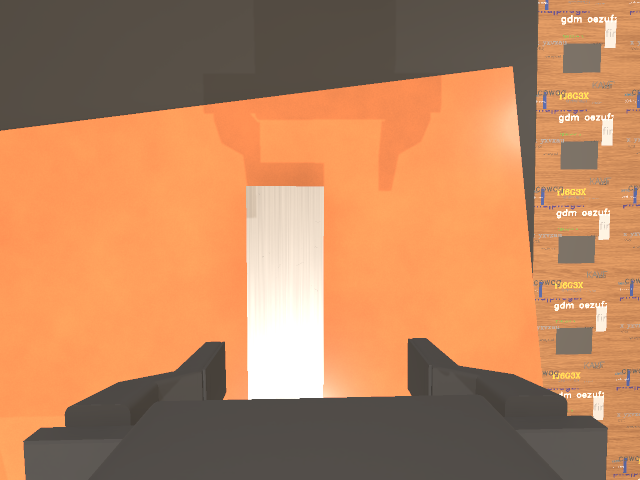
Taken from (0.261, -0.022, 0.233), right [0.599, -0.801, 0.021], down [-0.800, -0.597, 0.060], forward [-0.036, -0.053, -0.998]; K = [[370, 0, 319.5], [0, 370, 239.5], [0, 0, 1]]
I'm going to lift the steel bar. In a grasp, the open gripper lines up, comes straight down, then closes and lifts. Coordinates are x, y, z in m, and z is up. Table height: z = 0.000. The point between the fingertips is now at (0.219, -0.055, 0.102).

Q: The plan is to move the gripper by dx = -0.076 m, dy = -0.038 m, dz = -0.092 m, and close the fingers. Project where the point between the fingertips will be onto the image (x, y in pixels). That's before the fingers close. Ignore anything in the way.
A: (291, 437)

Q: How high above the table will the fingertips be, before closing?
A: 0.010 m

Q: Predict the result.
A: It swings in the fingers, since they grip too far from its center of mass.

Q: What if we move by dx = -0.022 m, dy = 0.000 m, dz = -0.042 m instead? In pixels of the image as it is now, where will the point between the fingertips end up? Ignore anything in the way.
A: (288, 366)

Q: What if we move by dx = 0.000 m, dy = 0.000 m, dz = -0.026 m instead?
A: (316, 341)

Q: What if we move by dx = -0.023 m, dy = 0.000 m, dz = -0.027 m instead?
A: (285, 381)

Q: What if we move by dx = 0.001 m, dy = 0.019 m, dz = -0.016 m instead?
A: (280, 319)

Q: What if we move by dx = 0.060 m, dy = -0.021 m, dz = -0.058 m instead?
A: (418, 253)

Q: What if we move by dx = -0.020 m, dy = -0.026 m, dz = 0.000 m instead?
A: (340, 449)

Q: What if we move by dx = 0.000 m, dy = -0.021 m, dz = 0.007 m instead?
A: (364, 407)

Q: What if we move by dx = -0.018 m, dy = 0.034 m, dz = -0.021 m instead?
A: (225, 332)
